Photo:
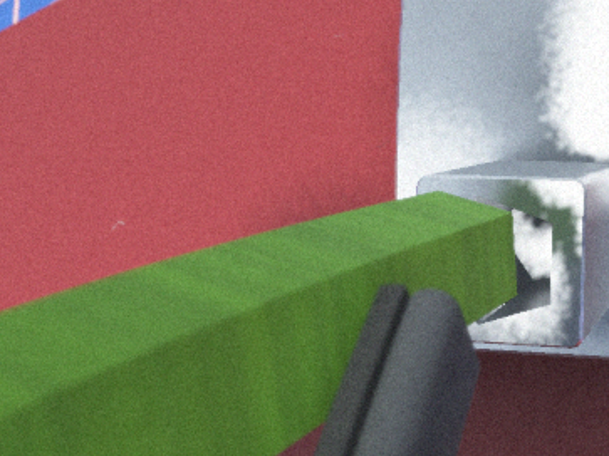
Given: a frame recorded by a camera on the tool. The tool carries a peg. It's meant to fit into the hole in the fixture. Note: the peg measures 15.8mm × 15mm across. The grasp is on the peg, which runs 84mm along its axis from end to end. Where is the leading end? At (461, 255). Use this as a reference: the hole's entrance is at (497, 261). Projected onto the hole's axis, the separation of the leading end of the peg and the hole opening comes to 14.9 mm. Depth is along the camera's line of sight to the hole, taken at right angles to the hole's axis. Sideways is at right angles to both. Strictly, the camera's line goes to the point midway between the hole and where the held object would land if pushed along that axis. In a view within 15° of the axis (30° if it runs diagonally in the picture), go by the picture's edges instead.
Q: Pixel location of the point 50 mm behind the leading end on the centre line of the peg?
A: (208, 370)
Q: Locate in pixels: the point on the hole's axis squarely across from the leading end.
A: (462, 282)
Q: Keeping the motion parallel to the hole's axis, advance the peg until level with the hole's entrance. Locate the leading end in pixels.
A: (497, 237)
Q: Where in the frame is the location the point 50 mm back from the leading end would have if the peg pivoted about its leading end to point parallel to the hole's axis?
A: (235, 376)
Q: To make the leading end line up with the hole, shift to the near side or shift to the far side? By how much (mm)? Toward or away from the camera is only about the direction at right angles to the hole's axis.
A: Far side, 1.6 mm
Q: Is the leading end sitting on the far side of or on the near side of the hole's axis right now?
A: Near side
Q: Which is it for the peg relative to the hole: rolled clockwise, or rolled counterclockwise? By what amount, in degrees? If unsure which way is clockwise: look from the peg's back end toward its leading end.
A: Counterclockwise, 4.0 degrees
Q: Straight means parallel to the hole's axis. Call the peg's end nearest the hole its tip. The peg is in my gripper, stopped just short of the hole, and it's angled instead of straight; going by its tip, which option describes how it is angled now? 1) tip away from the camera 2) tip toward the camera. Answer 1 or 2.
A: 2
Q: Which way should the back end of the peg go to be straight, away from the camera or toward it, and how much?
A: Toward the camera, 2.2 degrees.
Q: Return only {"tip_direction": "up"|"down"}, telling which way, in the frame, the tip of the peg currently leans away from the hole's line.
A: {"tip_direction": "down"}
